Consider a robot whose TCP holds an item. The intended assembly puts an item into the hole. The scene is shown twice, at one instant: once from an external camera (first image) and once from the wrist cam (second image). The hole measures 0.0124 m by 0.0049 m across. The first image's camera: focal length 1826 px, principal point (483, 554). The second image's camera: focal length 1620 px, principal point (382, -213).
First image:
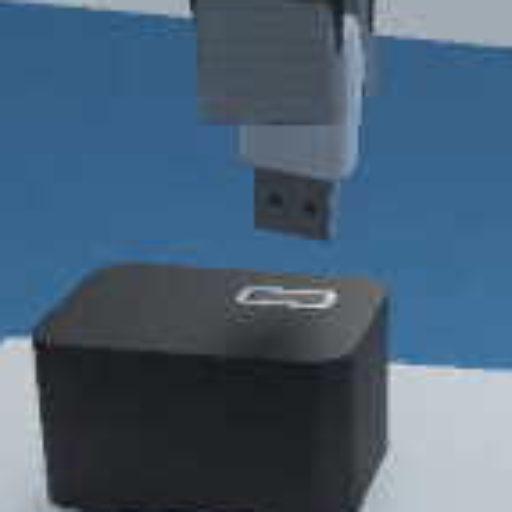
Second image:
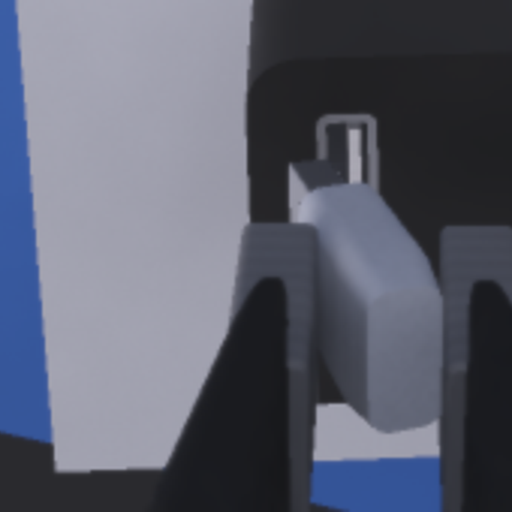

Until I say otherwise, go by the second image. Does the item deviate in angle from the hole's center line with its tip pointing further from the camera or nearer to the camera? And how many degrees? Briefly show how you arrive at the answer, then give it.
Tip at (309, 211)
30 mm back along its center line: (392, 338)
If it were straight, that would be at (311, 387)
The difference has a component of 36.4 px nearer to the camera
At about 9.03 px/mm, that's 36.4 / 9.03 = 4.0 mm
Its rear end leans asin(4.0 / 30) = 8° that way, so its tip points further from the camera
Answer: further, 8°
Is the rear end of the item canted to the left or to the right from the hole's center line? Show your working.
Tip at (309, 211)
30 mm back along its center line: (392, 338)
If it were straight, that would be at (311, 387)
The difference has a component of 82.3 px to the right
At about 10.67 px/mm, that's 82.3 / 10.67 = 7.7 mm
Its rear end leans asin(7.7 / 30) = 15° that way, so its tip points to the left
Answer: right
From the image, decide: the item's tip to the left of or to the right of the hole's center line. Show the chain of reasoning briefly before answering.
Tip at (309, 211), hole at (347, 169)
Gap along the axis ≈ 9.4 mm
Pushed straight in, it lands at (308, 167)
Its miss has a component of 38.9 px to the left
Scale that way ≈ 8.56 px/mm
Offset = 38.9 / 8.56 = 4.5 mm
Answer: left
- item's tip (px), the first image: (294, 228)
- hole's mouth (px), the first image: (286, 297)
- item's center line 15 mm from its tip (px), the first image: (299, 141)
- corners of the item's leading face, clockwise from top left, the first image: (260, 213), (336, 228), (329, 244), (252, 228)
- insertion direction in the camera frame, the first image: [-0.02, 0.89, 0.46]
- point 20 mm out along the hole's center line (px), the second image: (353, 269)
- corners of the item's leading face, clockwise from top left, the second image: (288, 162), (327, 157), (329, 258), (290, 264)
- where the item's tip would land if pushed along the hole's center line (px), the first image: (296, 288)
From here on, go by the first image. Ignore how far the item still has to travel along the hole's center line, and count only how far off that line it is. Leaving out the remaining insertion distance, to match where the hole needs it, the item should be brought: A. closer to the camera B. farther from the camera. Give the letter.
A
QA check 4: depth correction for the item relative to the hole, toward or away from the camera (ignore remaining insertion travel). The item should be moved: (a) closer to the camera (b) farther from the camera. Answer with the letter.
a
